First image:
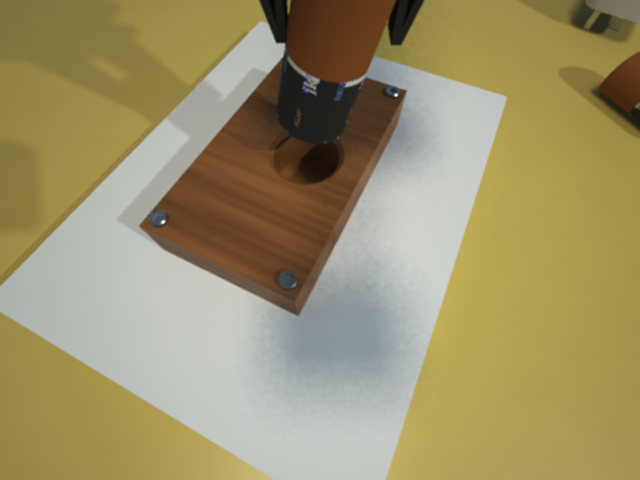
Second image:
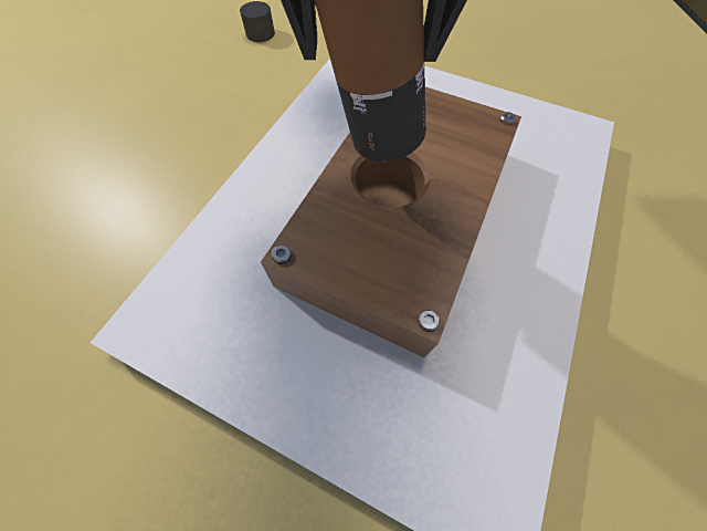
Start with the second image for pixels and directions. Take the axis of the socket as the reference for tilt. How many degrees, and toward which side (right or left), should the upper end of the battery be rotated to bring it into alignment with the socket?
13° to the right
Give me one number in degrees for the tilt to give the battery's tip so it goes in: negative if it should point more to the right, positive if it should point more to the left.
+13°
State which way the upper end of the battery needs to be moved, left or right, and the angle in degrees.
Right, 13 degrees
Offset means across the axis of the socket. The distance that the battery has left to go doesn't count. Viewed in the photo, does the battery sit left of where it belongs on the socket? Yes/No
Yes
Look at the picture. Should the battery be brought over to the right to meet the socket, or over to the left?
right
